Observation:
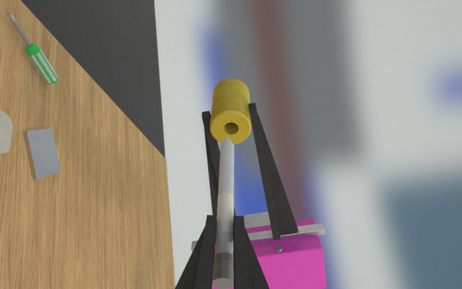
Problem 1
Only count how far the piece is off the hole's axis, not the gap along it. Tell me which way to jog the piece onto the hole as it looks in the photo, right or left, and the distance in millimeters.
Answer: Right, 2 millimeters
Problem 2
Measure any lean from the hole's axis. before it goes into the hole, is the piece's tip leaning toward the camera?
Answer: yes
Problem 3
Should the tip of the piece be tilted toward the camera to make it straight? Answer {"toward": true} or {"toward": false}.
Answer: {"toward": false}
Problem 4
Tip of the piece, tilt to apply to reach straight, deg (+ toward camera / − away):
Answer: -6°
